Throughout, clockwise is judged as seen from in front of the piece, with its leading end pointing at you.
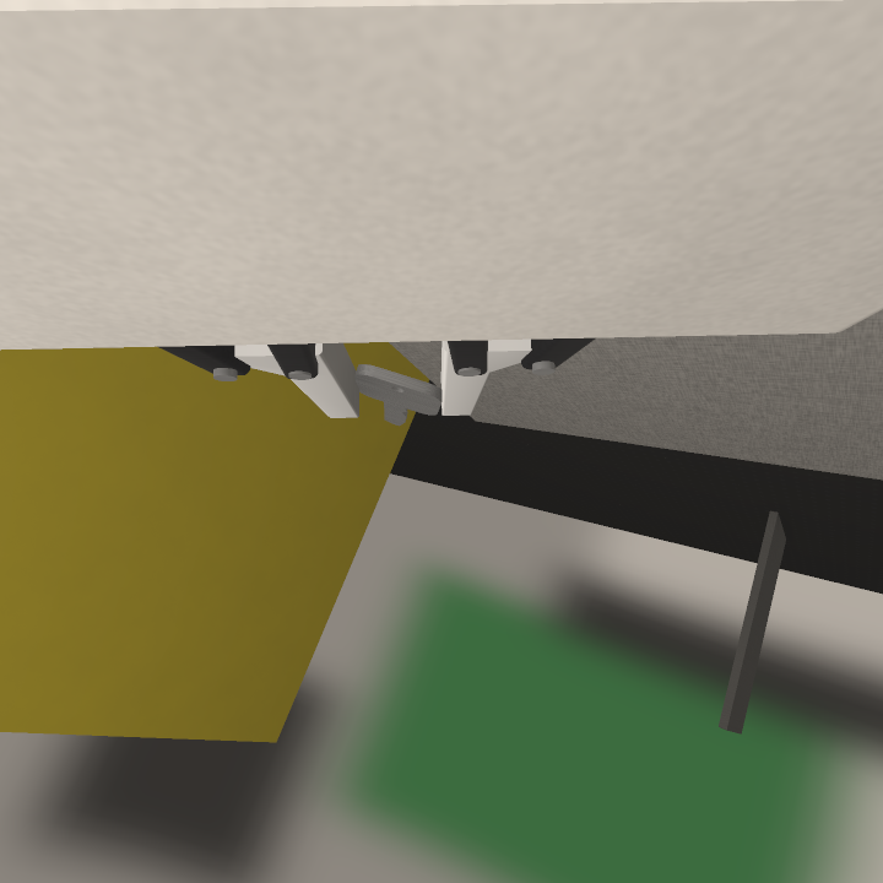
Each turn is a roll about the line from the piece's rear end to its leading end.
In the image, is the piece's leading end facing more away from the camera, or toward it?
away
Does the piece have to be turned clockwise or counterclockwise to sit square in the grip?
clockwise
